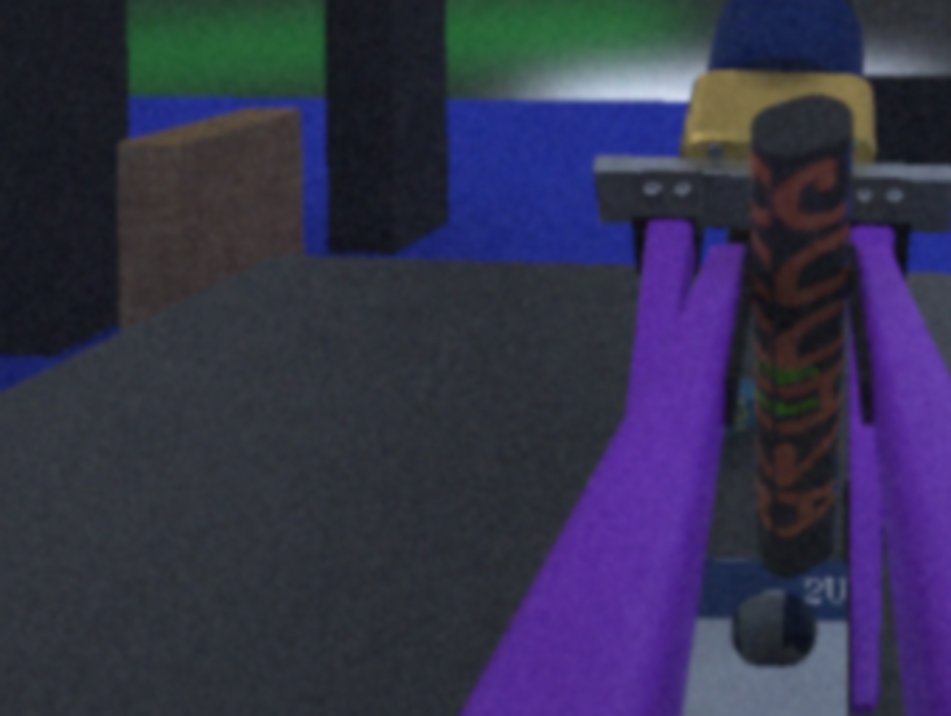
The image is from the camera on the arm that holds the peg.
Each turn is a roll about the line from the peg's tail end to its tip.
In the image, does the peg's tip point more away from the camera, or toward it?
Away
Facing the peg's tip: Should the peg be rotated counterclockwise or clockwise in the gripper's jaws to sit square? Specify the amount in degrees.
Counterclockwise, 26.1°
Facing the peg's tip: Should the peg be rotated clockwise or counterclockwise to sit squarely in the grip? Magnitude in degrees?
Counterclockwise, 26.1°
